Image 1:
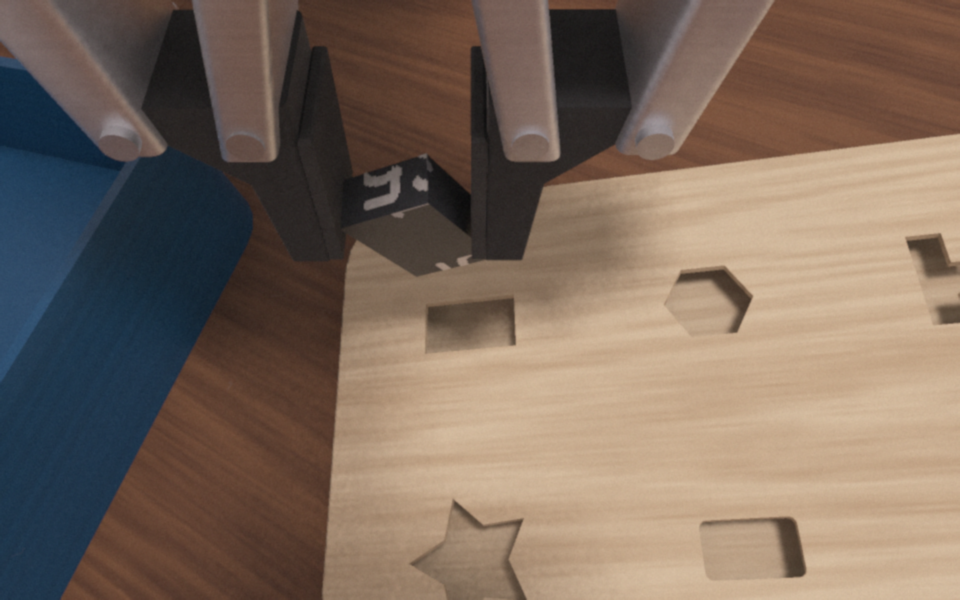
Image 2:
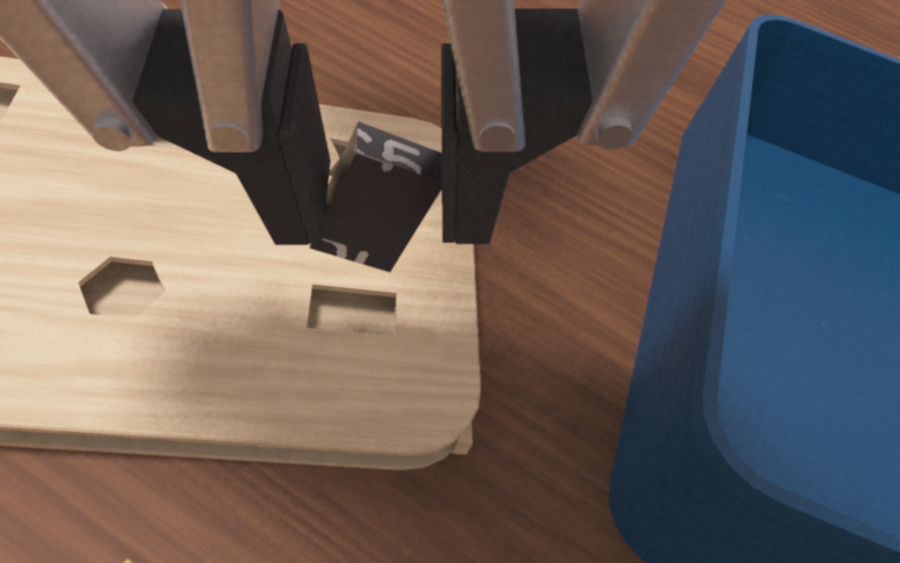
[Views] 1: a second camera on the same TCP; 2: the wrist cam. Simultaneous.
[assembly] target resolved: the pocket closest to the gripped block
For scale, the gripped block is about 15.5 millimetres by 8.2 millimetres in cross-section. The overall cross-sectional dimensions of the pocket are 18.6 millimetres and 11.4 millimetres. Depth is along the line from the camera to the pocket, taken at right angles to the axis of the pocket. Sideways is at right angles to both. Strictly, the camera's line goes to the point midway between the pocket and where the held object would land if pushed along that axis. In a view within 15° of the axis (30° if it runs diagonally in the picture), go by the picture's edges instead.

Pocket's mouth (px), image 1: (469, 323)
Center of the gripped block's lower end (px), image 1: (454, 245)
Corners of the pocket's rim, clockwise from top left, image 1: (425, 303), (513, 294), (516, 345), (424, 353)
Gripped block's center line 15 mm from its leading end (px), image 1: (409, 212)
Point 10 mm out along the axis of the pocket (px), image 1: (459, 302)
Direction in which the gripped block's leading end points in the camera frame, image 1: [0.44, 0.29, 0.85]
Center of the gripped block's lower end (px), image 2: (351, 245)
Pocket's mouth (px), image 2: (353, 309)
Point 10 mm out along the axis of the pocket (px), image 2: (357, 282)
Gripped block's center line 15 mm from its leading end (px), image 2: (383, 186)
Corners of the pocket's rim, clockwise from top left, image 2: (312, 284), (396, 292), (395, 336), (306, 327)
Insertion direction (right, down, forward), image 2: [-0.20, 0.59, 0.78]
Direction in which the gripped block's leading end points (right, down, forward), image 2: [-0.45, 0.63, 0.63]
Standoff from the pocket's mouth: 25.5 mm
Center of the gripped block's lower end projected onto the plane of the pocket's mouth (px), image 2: (340, 321)
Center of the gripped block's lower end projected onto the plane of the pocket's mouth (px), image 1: (481, 308)
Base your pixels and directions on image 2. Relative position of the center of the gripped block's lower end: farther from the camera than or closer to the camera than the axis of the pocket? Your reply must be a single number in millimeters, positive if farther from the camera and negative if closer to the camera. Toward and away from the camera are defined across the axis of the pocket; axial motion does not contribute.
-3.3
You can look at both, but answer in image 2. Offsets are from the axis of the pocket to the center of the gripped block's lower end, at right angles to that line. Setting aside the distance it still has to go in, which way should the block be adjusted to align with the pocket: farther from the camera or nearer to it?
Farther
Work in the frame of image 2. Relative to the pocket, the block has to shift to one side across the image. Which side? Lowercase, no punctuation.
right
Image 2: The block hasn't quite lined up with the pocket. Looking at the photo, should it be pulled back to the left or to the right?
It should be pulled back to the right.
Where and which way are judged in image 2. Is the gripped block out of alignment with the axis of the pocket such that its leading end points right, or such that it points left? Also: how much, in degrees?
15 degrees left
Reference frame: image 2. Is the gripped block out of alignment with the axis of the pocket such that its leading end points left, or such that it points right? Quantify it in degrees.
15 degrees left
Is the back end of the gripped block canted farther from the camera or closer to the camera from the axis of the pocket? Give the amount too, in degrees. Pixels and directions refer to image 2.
8 degrees farther
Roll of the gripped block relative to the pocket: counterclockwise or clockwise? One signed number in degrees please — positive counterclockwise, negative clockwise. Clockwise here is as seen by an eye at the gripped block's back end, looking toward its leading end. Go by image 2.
0
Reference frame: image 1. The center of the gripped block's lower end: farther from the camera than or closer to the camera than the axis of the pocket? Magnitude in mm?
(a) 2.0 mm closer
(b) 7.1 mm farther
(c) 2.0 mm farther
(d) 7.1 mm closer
c
